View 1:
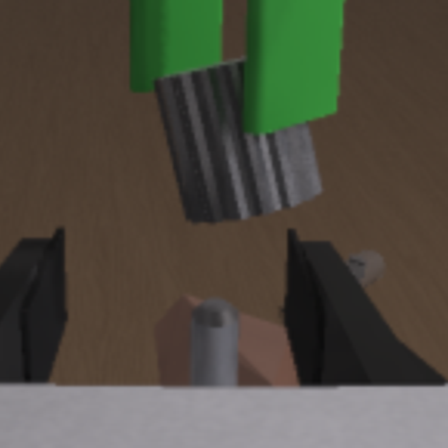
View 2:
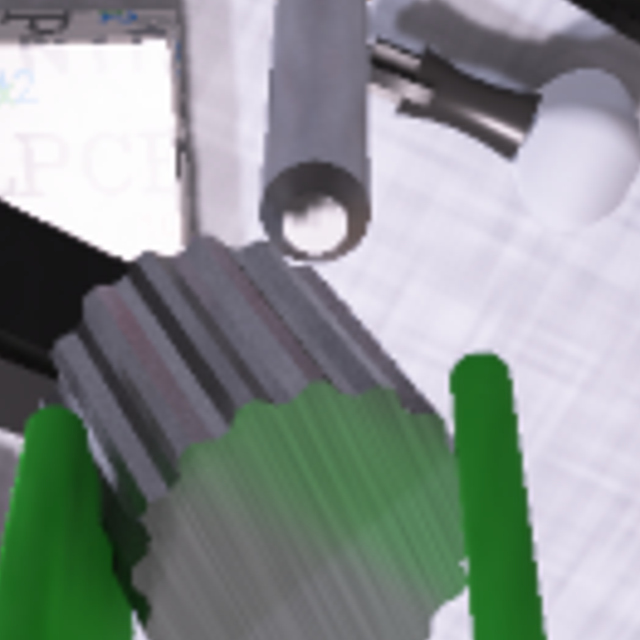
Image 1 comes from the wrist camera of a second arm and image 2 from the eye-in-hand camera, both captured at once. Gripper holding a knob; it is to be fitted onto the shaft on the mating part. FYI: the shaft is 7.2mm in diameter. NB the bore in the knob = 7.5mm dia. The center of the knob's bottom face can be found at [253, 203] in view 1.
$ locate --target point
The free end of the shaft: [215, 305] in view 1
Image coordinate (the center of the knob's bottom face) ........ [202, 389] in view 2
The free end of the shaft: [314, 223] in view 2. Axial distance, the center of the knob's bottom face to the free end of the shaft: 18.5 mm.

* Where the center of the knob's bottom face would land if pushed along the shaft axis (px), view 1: [247, 321]
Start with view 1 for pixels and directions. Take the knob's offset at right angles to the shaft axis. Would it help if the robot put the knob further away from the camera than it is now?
Yes
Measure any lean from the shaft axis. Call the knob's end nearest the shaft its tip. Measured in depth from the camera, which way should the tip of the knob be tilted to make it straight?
Away from the camera
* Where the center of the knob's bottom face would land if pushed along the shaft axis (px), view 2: [218, 241]
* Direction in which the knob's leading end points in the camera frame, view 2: [-0.33, -0.51, 0.79]
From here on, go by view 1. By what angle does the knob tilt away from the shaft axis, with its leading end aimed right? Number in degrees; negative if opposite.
14.9
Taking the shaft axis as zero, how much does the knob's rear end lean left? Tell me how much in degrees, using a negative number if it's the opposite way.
14.9
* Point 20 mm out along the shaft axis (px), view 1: [219, 179]
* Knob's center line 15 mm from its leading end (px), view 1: [229, 94]
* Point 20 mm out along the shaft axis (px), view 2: [309, 383]
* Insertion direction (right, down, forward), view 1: [-0.02, 0.89, 0.46]
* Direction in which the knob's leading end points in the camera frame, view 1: [0.22, 0.95, 0.21]
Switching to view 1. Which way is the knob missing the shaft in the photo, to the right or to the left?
It's missing it to the right.
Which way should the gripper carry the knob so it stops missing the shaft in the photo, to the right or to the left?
It should carry it to the left.
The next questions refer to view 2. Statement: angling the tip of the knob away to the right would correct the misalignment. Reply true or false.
true
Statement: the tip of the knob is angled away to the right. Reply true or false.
false
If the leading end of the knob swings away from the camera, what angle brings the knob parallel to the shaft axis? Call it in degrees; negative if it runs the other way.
-5.6
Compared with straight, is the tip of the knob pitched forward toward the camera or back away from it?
The tip is pitched back away from the camera.
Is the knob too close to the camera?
No.
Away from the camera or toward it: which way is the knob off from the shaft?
away
